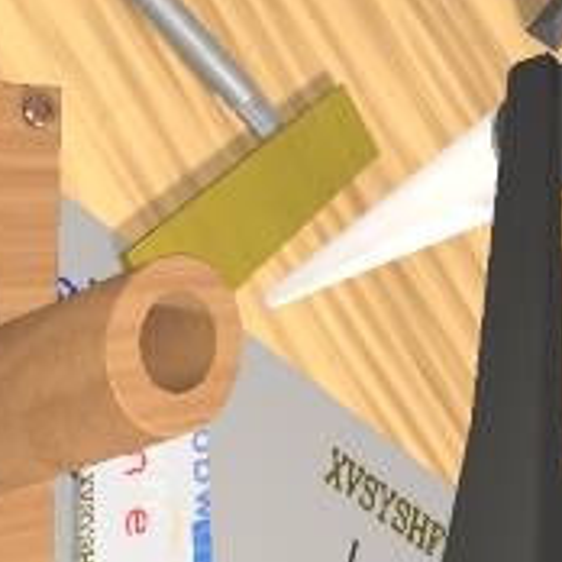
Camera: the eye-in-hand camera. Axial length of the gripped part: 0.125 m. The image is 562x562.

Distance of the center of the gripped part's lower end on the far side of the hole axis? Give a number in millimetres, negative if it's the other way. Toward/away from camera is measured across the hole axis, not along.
2.1
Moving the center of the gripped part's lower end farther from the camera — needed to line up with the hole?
no
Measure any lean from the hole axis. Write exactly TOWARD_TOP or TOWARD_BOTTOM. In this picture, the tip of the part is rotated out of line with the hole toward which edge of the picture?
TOWARD_BOTTOM
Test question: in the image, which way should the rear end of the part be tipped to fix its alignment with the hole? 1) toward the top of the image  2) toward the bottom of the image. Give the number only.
2
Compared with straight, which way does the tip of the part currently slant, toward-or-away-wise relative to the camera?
Away from the camera
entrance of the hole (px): (179,340)
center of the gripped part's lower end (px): (271,298)
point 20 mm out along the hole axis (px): (275,303)
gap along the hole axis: 17.3 mm
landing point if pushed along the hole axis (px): (190,330)
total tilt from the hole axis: 9 degrees
